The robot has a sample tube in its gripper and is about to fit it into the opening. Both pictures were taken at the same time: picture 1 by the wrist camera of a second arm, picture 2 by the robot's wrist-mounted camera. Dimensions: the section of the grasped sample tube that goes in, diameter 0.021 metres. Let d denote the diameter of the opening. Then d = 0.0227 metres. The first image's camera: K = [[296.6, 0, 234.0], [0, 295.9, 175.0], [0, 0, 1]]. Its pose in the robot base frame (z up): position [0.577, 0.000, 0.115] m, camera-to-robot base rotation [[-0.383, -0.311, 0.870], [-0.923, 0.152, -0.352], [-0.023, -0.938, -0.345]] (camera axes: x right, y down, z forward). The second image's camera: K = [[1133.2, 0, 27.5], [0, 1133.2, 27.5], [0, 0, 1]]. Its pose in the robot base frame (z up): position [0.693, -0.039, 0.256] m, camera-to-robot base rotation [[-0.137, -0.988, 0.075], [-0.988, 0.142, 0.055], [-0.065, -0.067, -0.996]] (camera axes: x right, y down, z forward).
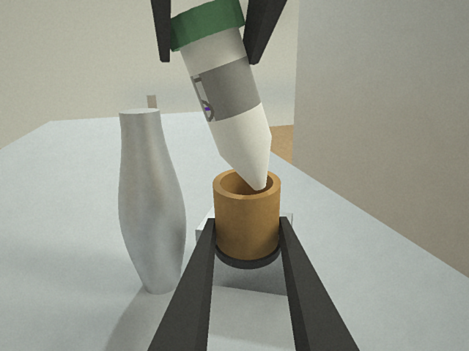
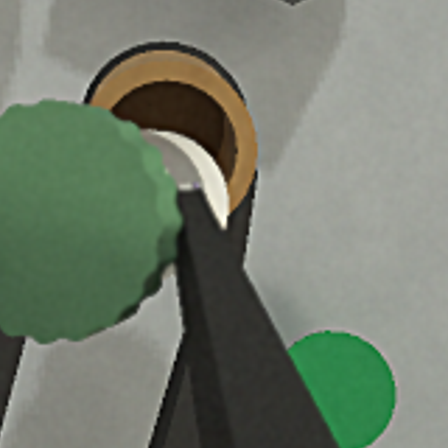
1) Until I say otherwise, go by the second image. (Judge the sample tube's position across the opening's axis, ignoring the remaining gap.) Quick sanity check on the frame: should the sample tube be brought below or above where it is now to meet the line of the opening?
Above
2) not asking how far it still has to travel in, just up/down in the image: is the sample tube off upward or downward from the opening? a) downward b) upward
a
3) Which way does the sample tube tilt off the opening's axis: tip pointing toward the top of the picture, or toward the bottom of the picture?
down
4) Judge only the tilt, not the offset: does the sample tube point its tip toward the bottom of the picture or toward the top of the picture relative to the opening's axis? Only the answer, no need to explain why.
down
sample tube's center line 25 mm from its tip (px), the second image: [146, 204]
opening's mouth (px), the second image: [167, 149]
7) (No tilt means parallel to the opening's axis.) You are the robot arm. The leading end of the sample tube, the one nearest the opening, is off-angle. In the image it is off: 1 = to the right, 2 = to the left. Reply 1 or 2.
1
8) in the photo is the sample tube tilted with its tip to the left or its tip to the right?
right
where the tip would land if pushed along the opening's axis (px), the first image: [259, 189]
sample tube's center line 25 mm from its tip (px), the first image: [239, 129]
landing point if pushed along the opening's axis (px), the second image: [187, 196]
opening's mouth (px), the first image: [246, 181]
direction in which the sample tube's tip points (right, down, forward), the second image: [0.36, 0.10, 0.93]
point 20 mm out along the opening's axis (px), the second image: [170, 169]
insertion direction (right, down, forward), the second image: [0.10, -0.04, 0.99]
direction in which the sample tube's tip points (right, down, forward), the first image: [0.32, 0.87, 0.36]
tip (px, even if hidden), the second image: [187, 197]
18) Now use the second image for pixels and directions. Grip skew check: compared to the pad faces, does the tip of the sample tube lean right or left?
right
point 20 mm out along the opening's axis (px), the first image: [245, 137]
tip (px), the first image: [259, 187]
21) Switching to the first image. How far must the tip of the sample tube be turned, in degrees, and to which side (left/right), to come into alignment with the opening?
17 degrees, left
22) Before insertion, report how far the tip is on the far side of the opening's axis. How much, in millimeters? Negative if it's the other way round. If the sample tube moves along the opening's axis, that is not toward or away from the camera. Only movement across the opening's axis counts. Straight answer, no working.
-6
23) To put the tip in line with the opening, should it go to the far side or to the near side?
far side
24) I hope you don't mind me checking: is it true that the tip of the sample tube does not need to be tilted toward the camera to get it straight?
Yes
